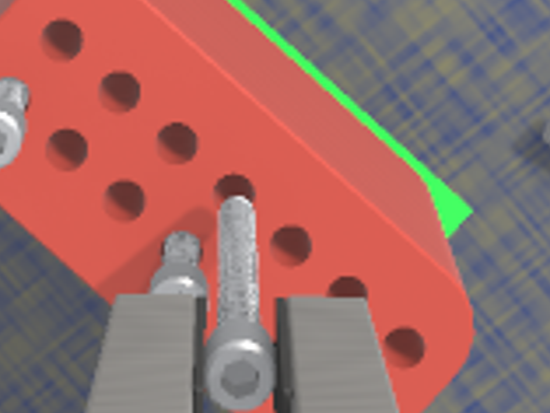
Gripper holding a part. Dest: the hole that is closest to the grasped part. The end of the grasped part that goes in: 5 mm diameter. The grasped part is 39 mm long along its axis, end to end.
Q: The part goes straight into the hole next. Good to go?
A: Yes. It's lined up and straight, so push it straight in.
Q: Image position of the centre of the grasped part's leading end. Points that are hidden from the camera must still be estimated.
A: [236, 213]
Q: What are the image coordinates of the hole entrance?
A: [233, 195]
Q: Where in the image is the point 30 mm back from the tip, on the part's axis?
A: [239, 333]
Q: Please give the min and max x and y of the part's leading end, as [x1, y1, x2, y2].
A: [219, 195, 254, 231]
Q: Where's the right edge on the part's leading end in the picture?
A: [254, 212]
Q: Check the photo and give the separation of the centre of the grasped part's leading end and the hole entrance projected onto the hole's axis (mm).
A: 6 mm
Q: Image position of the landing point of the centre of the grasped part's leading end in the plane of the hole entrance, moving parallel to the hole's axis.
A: [236, 194]
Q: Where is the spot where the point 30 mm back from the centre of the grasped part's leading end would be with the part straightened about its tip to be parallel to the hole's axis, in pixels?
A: [239, 332]
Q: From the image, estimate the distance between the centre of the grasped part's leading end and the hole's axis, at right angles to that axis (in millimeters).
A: 0 mm
